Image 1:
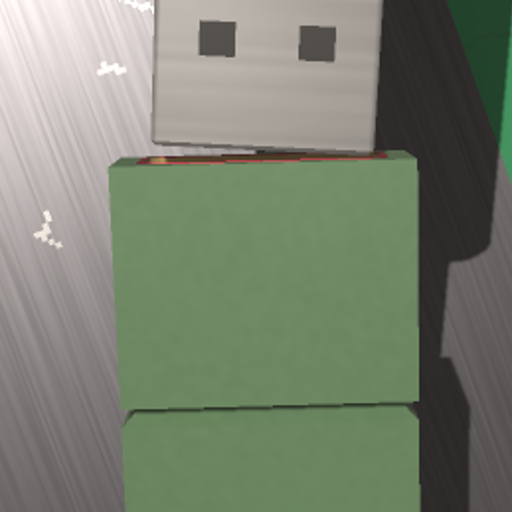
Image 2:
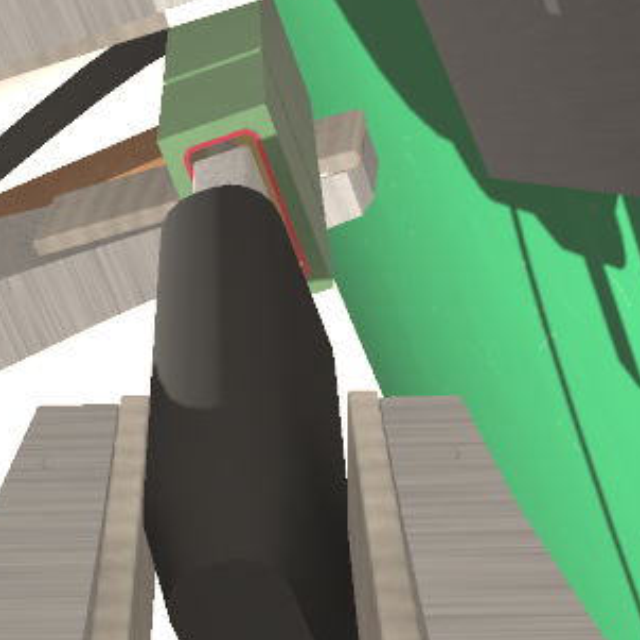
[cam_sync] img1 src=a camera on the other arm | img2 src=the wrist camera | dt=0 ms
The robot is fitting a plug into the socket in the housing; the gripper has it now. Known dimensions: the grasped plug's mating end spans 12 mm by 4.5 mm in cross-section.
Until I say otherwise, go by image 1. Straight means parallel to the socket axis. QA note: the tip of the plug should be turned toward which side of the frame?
Right
